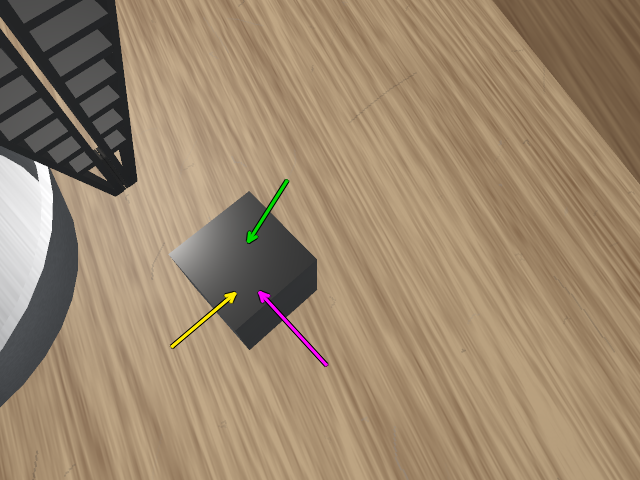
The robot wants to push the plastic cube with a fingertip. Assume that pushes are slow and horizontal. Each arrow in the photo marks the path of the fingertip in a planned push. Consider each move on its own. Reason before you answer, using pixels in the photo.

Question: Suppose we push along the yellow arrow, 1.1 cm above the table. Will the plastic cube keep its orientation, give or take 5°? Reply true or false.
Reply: Center of mass: (249, 273)
Path: (172, 346) to (234, 293)
The line of the push goes through the center of mass.
That leaves almost no lever to turn it.
Answer: true

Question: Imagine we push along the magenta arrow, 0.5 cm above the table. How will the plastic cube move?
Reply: Center of mass: (249, 273)
Path: (326, 364) to (260, 292)
The line of the push goes through the center of mass.
That leaves almost no lever to turn it.
Answer: It slides along with almost no turn.
